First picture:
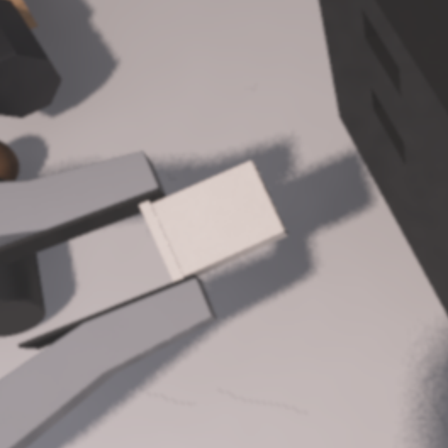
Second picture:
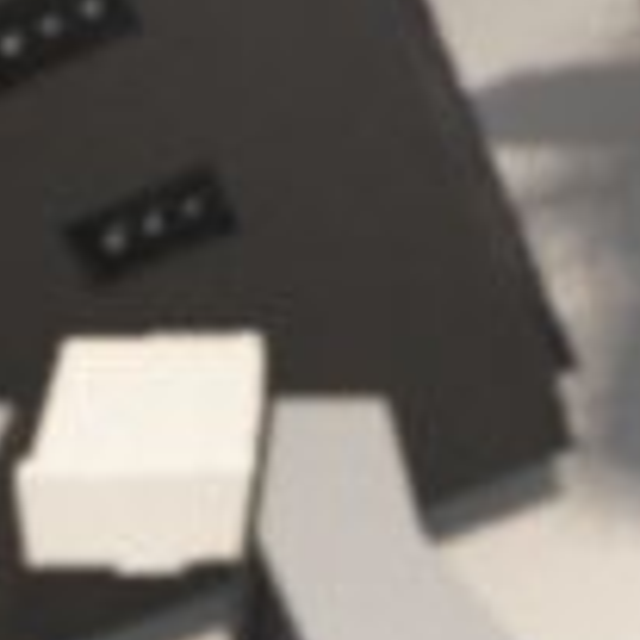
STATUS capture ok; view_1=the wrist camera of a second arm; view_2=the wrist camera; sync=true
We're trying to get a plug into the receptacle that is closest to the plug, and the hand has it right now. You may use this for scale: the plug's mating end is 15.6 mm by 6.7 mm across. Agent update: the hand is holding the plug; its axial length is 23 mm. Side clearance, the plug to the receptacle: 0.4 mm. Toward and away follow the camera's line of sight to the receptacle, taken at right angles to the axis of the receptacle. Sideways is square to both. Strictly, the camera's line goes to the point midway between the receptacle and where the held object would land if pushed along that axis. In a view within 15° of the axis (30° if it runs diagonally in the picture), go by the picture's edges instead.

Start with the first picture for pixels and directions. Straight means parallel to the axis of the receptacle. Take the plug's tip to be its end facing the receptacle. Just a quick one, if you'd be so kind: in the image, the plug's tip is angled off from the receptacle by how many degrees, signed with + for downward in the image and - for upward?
-3°
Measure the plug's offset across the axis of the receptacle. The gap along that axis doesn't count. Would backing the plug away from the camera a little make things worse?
Yes
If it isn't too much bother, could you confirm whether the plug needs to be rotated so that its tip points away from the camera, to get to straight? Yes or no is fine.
Yes
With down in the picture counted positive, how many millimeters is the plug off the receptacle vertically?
5 mm
